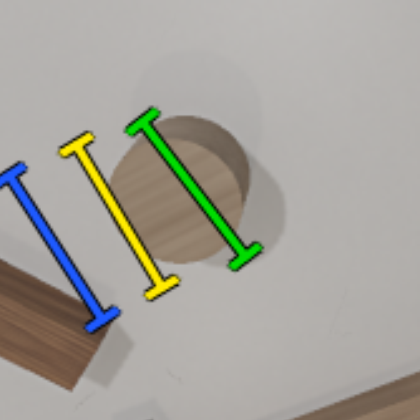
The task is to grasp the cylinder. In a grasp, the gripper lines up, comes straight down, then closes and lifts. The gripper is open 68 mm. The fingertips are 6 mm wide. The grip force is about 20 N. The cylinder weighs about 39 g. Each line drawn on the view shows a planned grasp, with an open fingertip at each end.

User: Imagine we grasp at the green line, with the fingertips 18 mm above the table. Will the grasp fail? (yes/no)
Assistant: no
